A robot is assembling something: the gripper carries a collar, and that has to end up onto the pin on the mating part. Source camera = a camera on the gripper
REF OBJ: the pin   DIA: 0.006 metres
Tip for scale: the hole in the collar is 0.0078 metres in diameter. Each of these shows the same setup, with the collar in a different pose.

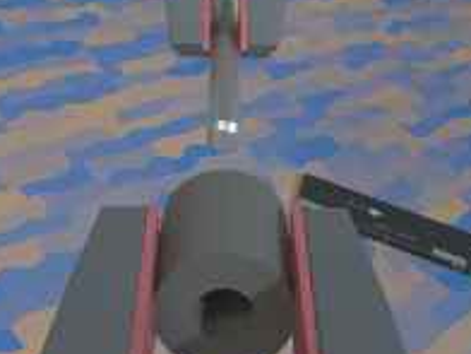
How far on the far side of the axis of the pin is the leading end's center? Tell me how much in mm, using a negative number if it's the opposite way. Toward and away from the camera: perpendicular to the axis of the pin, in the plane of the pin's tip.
0
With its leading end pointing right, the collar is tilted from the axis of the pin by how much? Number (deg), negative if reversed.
0
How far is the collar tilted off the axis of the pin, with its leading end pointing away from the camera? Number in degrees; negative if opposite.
0
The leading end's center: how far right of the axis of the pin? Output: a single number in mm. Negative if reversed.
0
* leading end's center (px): (224, 222)

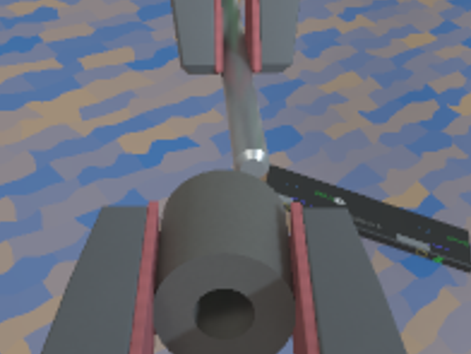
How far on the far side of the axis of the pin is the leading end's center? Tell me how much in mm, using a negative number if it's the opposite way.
-5
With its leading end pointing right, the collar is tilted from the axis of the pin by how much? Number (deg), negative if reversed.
4
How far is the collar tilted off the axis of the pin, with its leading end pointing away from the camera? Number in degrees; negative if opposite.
2
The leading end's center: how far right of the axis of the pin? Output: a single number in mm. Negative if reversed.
-5
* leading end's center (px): (224, 222)

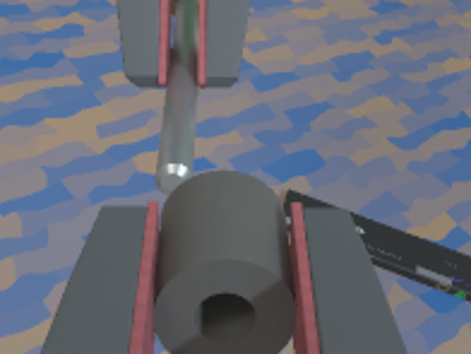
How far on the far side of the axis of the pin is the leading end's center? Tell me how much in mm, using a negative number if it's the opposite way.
-3
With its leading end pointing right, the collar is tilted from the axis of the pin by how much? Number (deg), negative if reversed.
-1
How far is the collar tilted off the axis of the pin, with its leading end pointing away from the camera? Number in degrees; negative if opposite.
-2
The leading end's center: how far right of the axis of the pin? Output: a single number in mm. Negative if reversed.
8
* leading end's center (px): (222, 221)

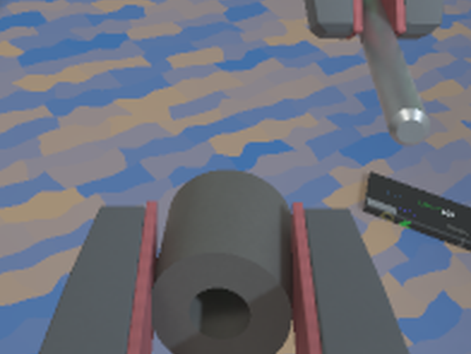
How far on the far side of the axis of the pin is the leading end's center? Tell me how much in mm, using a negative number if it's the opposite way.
9
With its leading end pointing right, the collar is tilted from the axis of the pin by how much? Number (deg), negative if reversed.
5
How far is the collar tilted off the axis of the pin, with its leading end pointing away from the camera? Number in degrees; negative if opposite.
1
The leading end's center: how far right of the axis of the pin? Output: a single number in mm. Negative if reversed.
-28
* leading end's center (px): (230, 223)

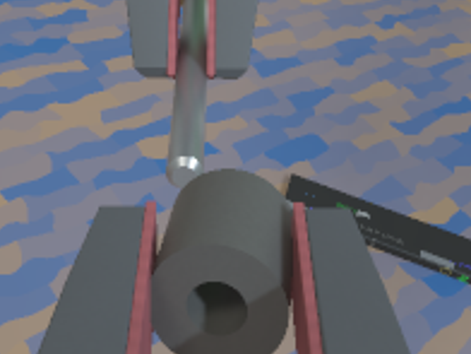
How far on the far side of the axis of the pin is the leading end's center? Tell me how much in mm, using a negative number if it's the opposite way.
-1
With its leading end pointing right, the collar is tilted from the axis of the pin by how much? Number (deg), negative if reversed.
8
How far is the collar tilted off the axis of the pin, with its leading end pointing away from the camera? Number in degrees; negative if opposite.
4
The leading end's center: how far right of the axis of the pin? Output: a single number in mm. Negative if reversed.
8
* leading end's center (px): (233, 224)
